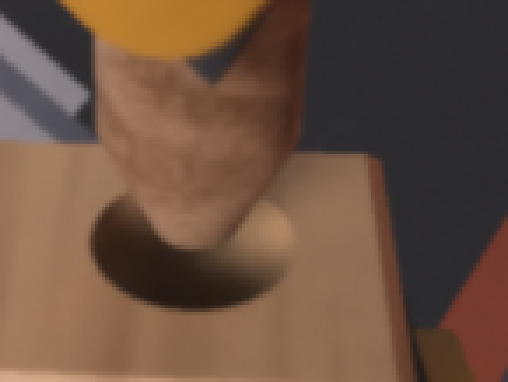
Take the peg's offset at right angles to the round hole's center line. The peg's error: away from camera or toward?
Away from the camera.
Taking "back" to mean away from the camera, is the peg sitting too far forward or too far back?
too far back
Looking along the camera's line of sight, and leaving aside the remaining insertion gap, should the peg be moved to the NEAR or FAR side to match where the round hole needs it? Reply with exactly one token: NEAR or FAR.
NEAR
